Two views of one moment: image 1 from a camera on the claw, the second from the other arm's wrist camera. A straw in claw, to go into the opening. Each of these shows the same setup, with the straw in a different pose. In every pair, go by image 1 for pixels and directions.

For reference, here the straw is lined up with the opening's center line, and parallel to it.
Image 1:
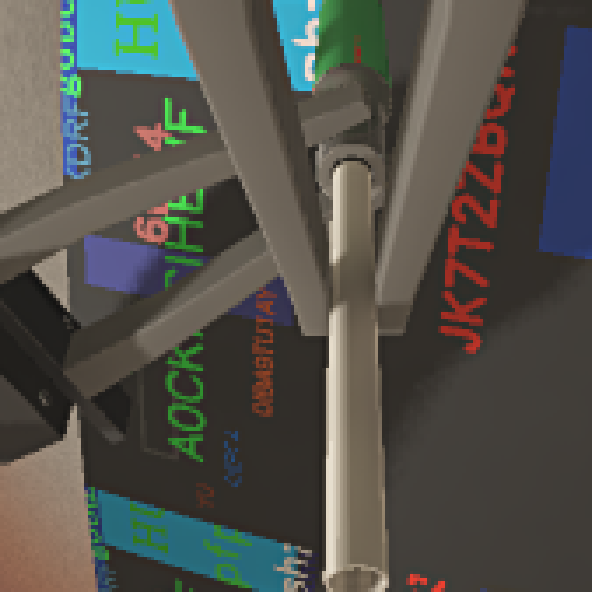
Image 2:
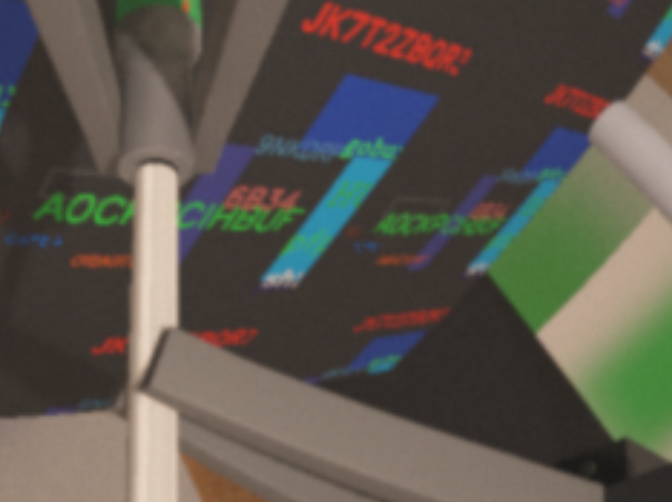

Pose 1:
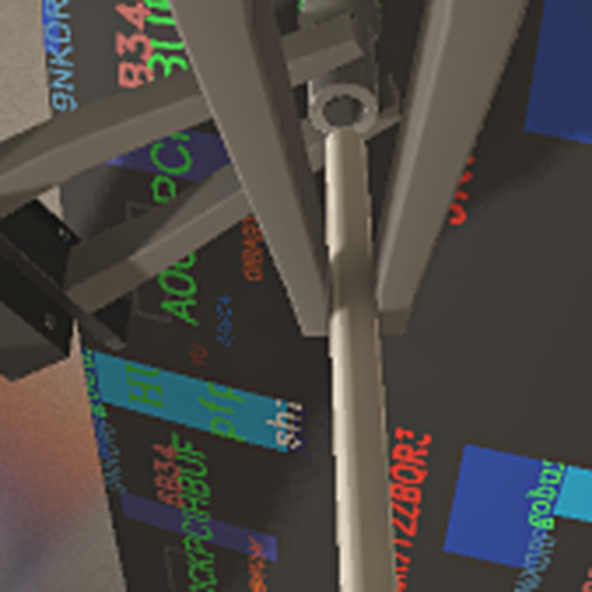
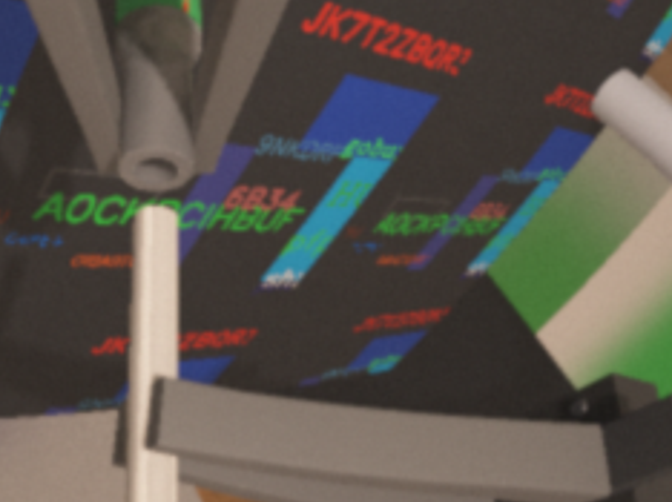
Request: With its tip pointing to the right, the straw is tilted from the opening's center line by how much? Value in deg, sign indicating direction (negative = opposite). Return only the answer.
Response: 0
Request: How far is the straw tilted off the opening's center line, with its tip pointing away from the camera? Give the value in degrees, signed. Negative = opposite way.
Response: 0
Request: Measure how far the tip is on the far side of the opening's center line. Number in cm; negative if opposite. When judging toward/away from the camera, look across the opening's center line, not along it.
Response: 0.0
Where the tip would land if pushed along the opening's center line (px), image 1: (344, 111)
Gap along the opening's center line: 1.2 cm

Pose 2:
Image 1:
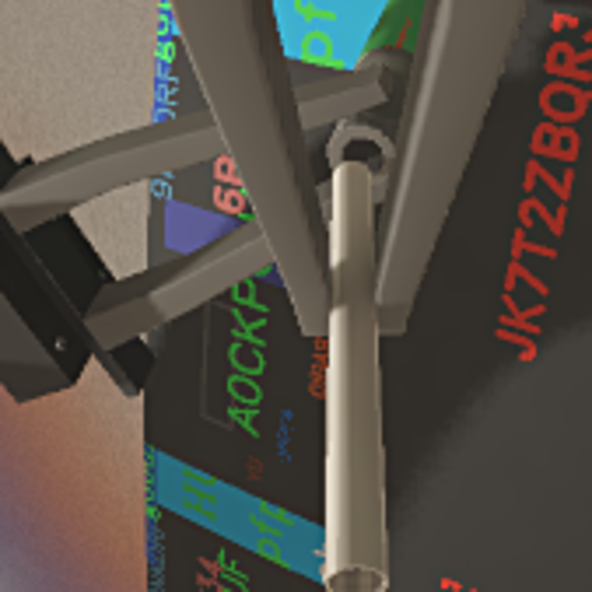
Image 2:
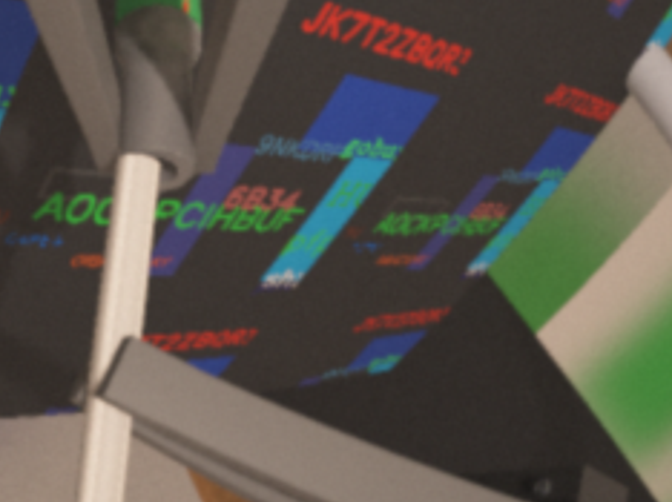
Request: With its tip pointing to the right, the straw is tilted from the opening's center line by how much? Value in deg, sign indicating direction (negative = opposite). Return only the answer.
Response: -11
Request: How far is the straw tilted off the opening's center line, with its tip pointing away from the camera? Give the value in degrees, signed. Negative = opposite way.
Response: 4
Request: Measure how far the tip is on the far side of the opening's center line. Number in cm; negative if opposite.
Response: 0.6
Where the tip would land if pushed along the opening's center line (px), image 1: (353, 175)
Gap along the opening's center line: 0.1 cm
